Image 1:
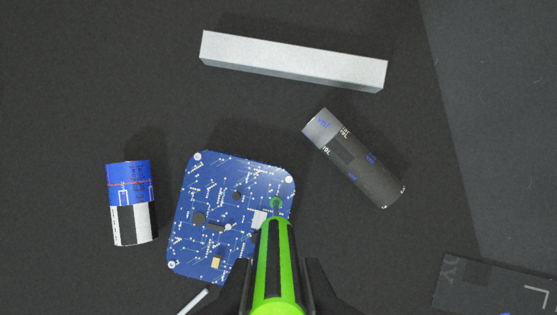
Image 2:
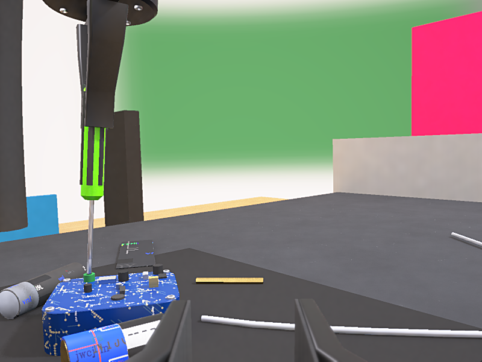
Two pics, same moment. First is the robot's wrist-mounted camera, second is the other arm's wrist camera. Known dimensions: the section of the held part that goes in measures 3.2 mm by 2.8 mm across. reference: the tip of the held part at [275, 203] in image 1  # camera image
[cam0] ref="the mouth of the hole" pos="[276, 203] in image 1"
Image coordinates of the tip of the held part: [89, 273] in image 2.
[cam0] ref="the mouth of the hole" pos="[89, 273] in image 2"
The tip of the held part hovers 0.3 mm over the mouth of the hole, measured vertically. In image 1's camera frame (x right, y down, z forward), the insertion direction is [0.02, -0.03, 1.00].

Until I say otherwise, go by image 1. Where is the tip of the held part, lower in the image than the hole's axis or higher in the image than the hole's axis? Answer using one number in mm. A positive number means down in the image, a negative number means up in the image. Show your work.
Tip at [275, 203], hole at [276, 203]
Gap along the axis ≈ 0.3 mm
Pushed straight in, it lands at [275, 203]
Its miss has a component of 0.3 px down in the image
Scale that way ≈ 1.72 px/mm
Offset = 0.3 / 1.72 = 0.2 mm
Answer: 0.2

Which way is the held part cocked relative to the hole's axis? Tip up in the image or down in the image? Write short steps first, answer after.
Tip at [275, 203]
50 mm back along its center line: [276, 230]
If it were straight, that would be at [273, 220]
The difference has a component of 10.0 px down in the image
At about 2.29 px/mm, that's 10.0 / 2.29 = 4.4 mm
Its rear end leans asin(4.4 / 50) = 5° that way, so its tip points up in the image
Answer: up

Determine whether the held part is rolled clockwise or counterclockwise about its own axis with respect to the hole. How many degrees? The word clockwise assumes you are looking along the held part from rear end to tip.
Can't tell exactly from this view: somewhere between 3° clockwise and 40° counterclockwise. I'd look again from closer, or from another side.

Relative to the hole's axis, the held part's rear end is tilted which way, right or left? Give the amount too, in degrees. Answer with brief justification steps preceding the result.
Tip at [275, 203]
50 mm back along its center line: [276, 230]
If it were straight, that would be at [273, 220]
The difference has a component of 2.7 px right
At about 2.3 px/mm, that's 2.7 / 2.3 = 1.2 mm
Its rear end leans asin(1.2 / 50) = 1° that way, so its tip points left
Answer: right, 1°
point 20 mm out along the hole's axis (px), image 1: [275, 208]
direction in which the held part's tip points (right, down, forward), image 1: [0.00, -0.12, 0.99]
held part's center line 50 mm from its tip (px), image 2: [91, 199]
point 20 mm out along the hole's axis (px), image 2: [87, 244]
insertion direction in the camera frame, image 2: [0.03, 1.00, 0.08]
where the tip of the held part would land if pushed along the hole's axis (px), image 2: [89, 273]

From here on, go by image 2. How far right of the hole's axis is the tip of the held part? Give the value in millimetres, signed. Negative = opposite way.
0.2

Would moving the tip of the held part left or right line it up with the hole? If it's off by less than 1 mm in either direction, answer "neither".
neither
